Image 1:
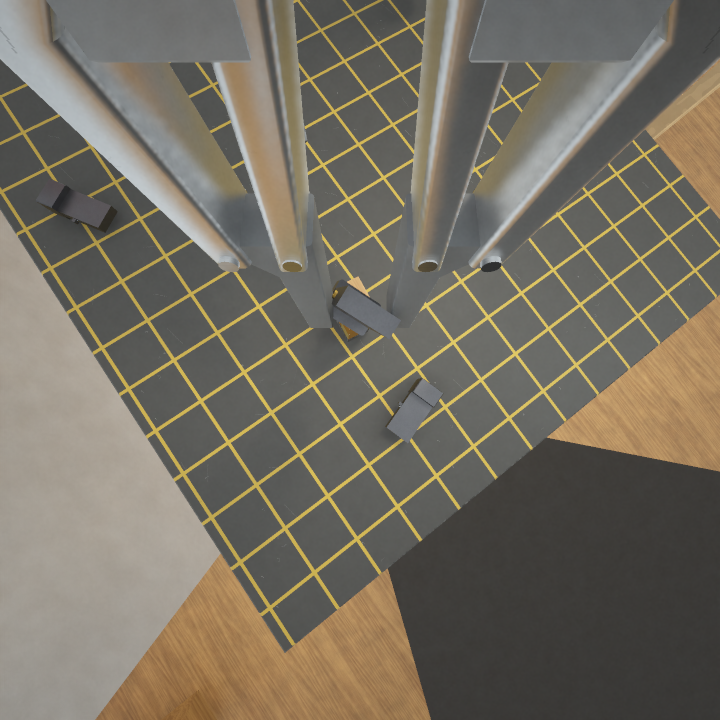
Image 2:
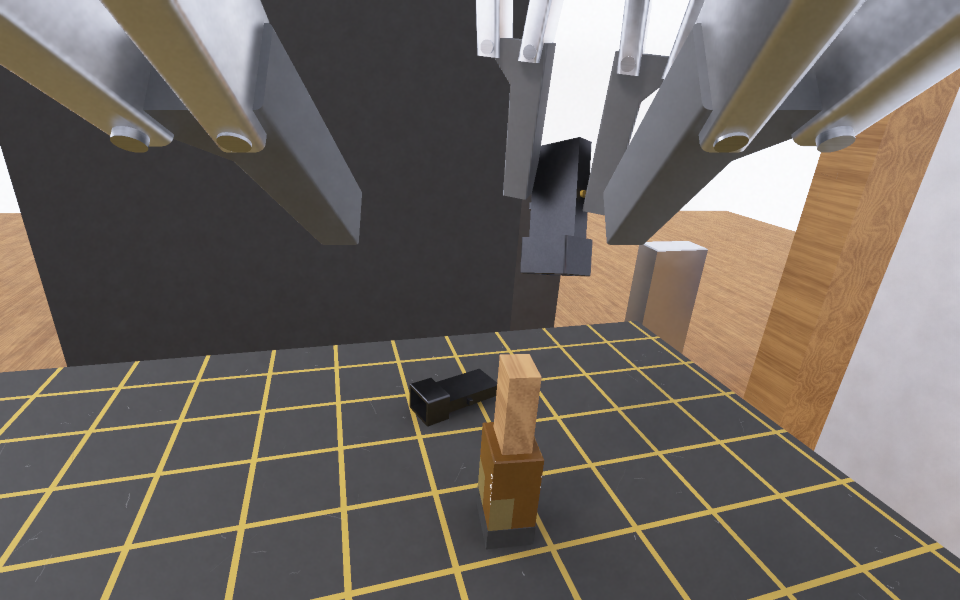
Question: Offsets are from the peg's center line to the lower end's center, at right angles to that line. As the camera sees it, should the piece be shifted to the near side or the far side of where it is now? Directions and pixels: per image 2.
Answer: the near side

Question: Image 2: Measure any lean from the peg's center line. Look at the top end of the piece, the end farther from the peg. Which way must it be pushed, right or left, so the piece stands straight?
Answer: Right

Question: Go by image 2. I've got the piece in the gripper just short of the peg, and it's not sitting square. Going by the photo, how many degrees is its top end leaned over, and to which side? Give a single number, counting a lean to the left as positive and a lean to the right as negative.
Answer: 3°

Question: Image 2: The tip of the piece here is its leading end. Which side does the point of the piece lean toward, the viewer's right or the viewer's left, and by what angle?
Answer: The viewer's right, 3°

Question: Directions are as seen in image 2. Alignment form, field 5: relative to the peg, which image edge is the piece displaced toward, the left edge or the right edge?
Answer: Right edge

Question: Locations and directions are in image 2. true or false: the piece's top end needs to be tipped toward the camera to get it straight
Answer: true
